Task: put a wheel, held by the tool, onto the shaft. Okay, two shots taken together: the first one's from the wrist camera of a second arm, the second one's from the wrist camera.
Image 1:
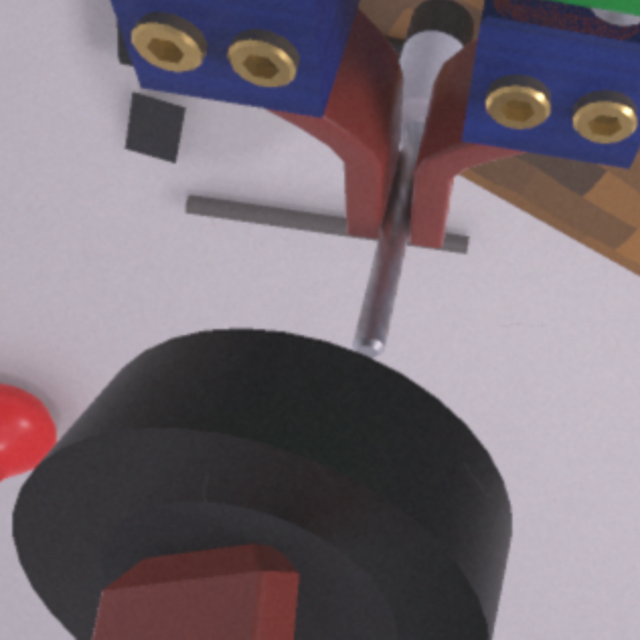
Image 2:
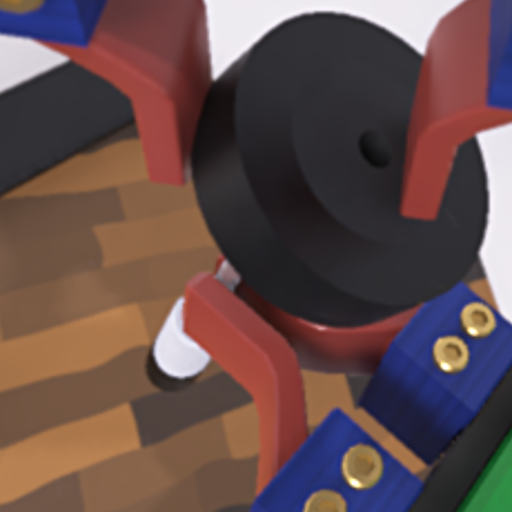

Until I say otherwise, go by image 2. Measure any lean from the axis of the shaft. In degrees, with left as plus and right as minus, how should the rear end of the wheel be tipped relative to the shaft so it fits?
+16°

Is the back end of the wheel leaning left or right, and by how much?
Right, 16°

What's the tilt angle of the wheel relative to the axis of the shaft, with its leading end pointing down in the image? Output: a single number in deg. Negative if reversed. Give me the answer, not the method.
-1

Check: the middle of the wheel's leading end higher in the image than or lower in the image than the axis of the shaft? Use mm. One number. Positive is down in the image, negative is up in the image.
+0.3
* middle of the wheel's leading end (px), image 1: [305, 488]
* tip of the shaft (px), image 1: [367, 352]
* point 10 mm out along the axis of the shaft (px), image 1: [348, 436]
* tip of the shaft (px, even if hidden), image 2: [258, 227]
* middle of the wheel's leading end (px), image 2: [324, 181]
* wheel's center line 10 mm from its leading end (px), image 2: [369, 152]
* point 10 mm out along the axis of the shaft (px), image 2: [277, 197]
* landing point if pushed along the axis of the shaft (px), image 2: [287, 234]
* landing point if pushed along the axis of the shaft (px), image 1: [345, 331]

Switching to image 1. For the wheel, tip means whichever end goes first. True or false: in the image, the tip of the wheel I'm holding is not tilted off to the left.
True

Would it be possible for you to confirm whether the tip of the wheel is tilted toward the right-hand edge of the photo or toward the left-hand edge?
It is tilted toward the right-hand edge.
